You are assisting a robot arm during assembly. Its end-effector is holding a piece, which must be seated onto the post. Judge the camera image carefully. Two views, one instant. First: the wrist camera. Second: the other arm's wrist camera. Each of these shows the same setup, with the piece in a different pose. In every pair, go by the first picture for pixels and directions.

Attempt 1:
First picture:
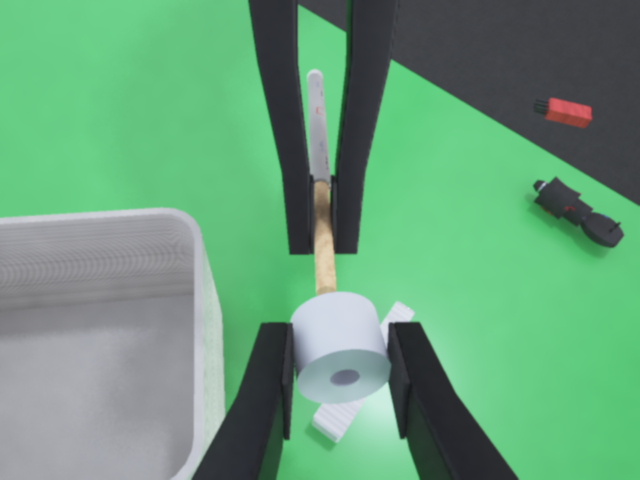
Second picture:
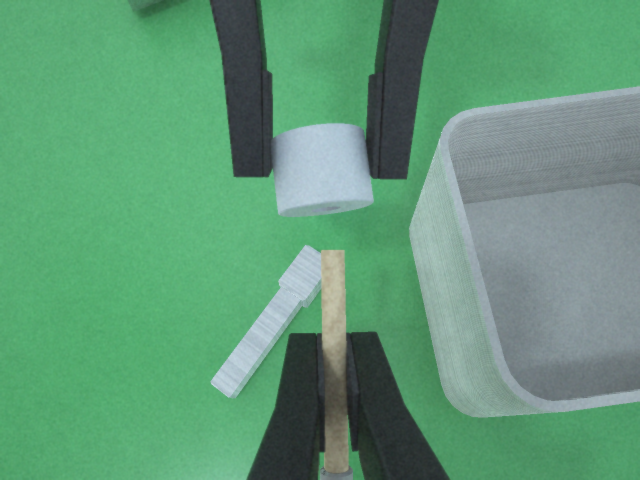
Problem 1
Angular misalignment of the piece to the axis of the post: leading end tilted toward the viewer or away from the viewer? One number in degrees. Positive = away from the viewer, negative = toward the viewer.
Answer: -1
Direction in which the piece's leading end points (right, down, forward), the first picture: [-0.14, -0.65, 0.75]

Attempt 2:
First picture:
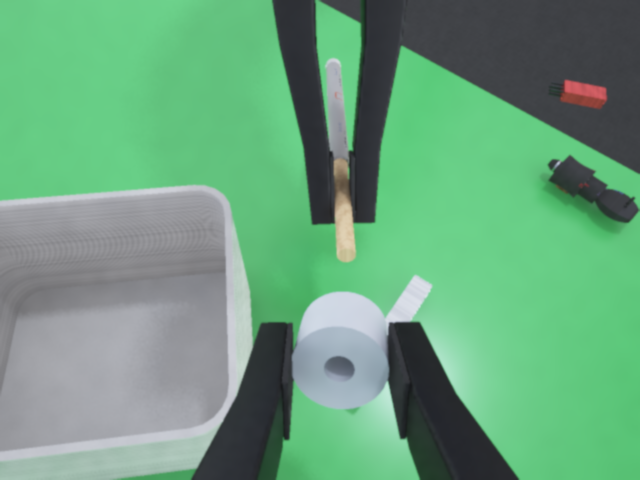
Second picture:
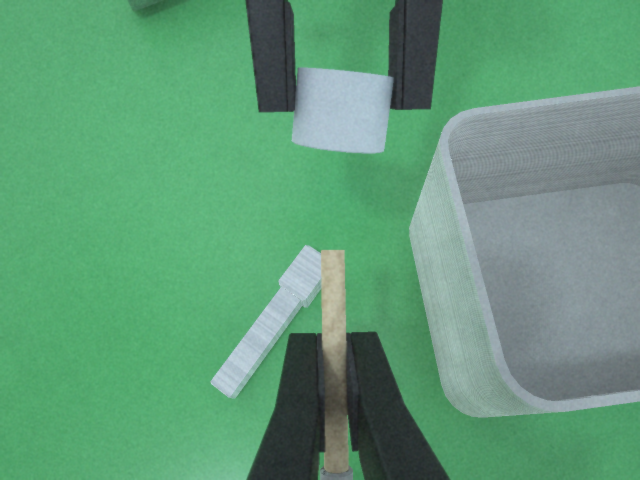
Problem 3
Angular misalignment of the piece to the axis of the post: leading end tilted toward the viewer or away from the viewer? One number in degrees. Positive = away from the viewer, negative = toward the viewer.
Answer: 21
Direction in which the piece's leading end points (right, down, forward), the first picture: [0.11, -0.35, 0.93]

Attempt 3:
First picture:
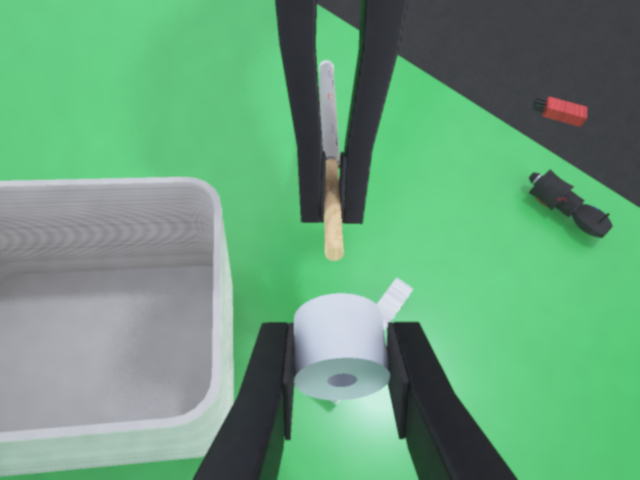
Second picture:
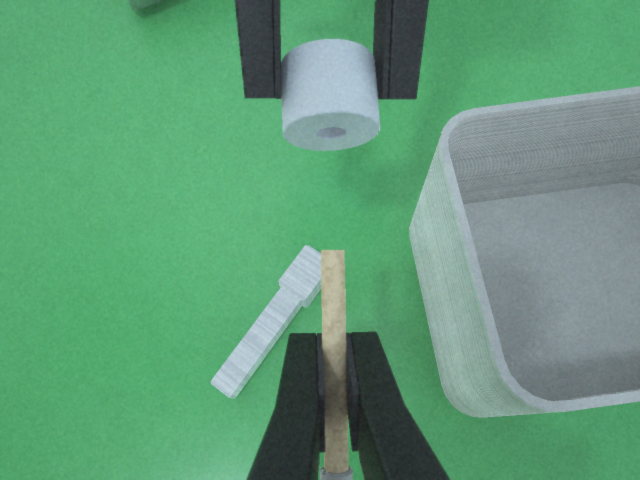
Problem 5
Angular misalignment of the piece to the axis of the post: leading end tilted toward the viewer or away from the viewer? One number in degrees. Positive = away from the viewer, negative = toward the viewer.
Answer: -7
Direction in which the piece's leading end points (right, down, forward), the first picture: [-0.03, -0.74, 0.67]

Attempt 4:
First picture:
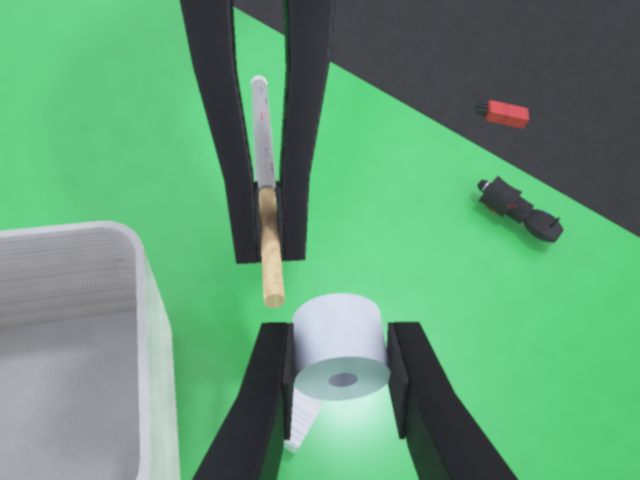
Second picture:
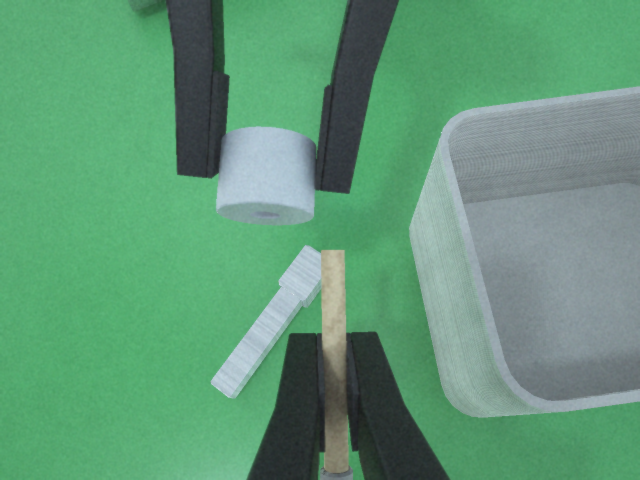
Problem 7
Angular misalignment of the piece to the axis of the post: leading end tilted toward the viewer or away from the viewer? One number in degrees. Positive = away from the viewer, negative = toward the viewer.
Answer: -7
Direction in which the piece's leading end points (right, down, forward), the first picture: [-0.07, -0.73, 0.68]

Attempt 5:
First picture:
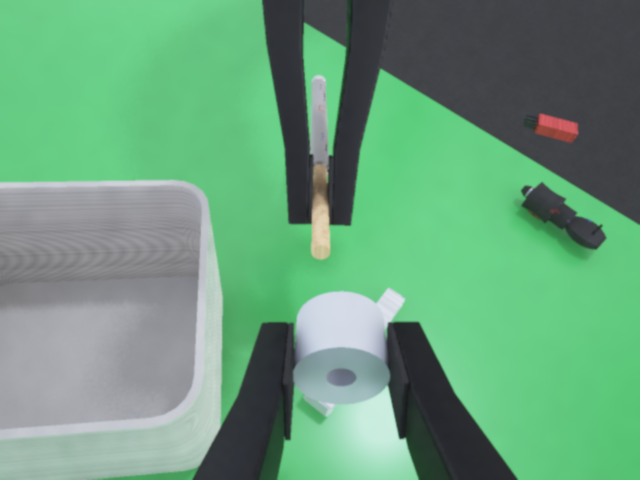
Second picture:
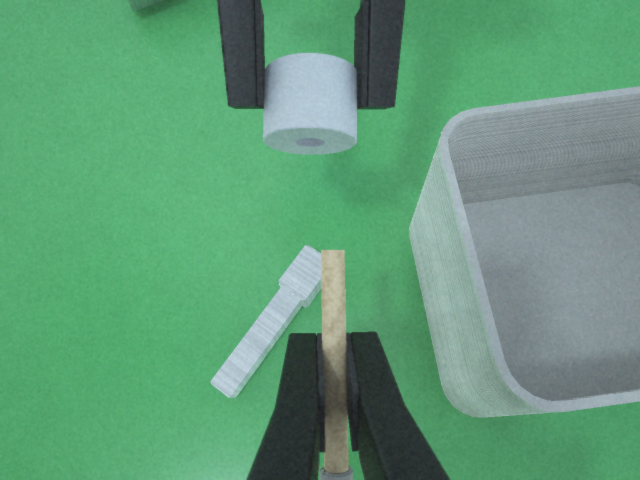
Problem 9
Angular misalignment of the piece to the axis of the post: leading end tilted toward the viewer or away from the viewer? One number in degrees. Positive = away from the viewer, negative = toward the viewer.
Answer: -2
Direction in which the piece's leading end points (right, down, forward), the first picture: [0.02, -0.63, 0.78]
